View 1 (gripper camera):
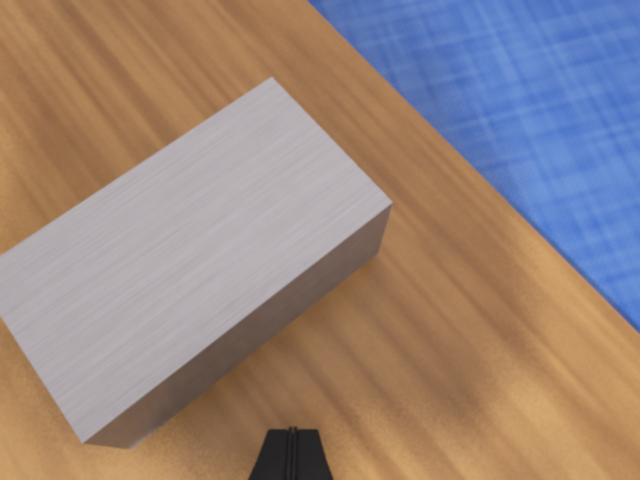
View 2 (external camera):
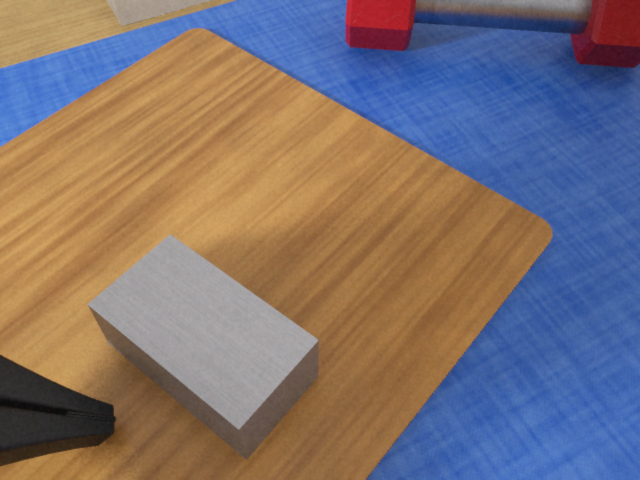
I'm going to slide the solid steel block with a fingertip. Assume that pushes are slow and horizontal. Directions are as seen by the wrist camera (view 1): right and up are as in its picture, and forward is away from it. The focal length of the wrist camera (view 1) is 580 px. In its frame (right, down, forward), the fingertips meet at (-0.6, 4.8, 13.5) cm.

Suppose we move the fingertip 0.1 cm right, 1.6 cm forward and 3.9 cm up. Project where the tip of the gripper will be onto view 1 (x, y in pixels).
(298, 272)

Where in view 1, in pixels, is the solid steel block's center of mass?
(202, 261)

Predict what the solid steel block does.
It slides, and turns counterclockwise by about 20° (seen from above).
